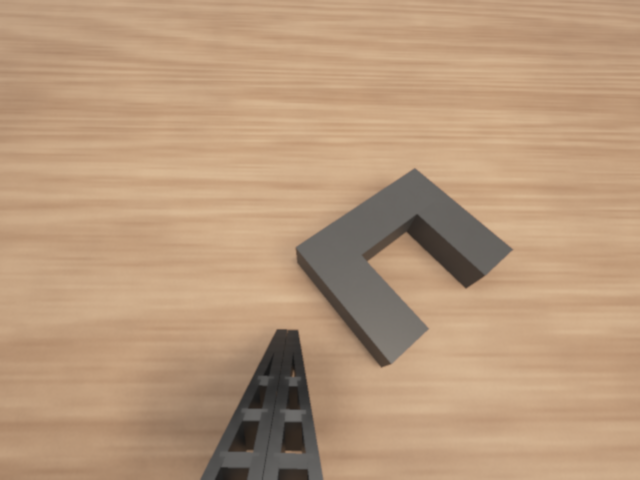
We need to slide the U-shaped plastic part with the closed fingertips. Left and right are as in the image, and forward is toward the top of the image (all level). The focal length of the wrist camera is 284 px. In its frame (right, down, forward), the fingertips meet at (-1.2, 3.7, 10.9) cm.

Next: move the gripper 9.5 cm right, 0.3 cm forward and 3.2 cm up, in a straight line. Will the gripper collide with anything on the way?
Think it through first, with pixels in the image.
Path of the gripper's tip: (287, 335) to (596, 307)
Height above the table: 0.6 cm to 3.7 cm
After 2.4 cm, a finger hits the U-shaped plastic part at (359, 324).
Answer: Yes

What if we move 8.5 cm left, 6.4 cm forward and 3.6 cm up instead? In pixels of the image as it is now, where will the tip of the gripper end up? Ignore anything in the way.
(62, 139)

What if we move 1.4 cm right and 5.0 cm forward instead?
(324, 225)
